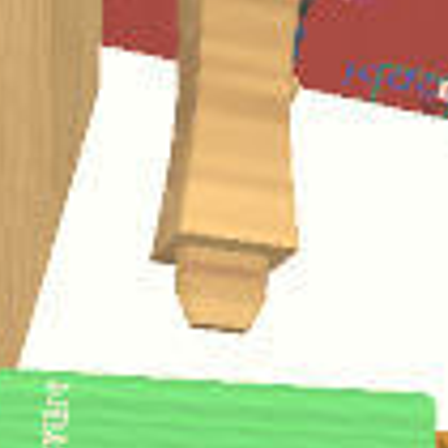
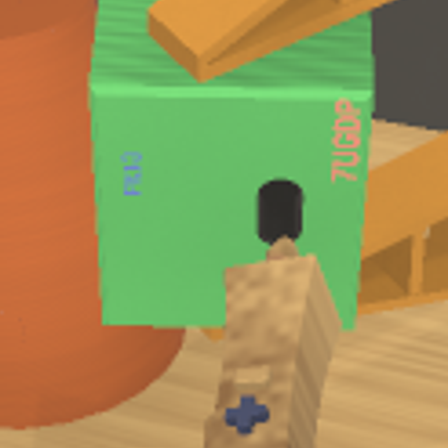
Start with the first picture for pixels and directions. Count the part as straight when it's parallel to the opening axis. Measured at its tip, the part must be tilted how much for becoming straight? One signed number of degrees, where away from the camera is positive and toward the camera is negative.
+6°

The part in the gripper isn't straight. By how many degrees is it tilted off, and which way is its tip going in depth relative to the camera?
6°, tip toward the camera

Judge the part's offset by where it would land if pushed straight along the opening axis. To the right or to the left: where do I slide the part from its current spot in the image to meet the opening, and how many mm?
To the right, 1.2 mm

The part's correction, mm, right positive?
1.2 mm

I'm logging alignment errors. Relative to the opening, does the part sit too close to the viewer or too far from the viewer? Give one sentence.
It sits too close to the viewer.
